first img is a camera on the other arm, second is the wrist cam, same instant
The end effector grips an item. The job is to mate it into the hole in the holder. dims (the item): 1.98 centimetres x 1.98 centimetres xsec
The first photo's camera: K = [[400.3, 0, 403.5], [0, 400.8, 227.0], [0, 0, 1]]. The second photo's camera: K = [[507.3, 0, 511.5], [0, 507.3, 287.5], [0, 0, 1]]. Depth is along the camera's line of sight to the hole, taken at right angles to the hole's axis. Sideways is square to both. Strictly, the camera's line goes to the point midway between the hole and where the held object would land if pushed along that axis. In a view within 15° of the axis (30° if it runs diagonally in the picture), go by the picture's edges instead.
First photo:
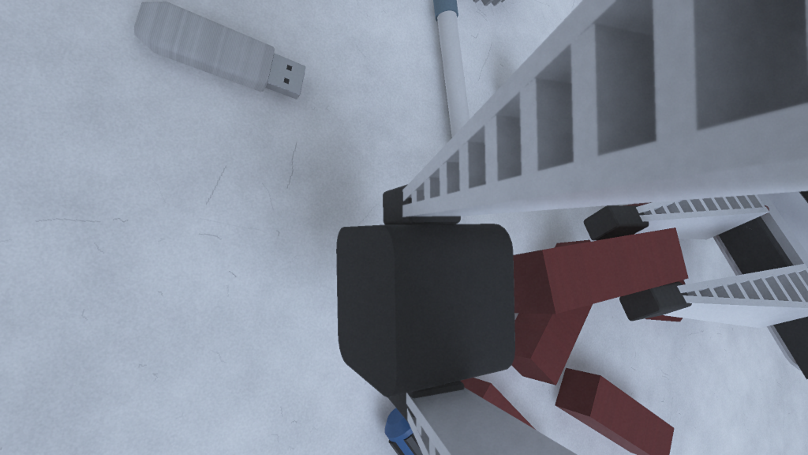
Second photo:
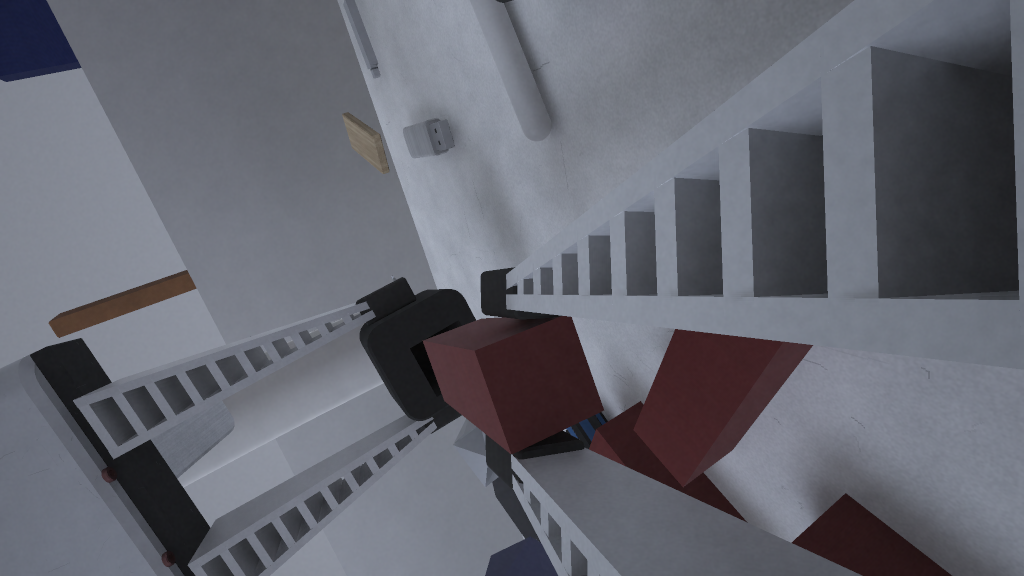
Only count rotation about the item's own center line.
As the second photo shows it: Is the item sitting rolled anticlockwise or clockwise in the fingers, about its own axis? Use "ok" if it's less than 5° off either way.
anticlockwise
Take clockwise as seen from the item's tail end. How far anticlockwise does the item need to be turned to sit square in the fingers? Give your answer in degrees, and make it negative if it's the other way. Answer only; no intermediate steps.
-17
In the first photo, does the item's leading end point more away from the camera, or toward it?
toward
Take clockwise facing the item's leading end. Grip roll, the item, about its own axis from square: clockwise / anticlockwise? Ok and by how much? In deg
17° clockwise
